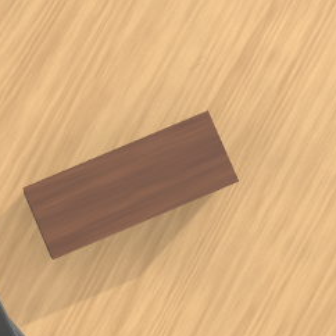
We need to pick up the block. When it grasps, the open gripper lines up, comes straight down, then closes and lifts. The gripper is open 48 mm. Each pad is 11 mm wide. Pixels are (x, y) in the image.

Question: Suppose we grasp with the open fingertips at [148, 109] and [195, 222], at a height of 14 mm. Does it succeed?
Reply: Yes.
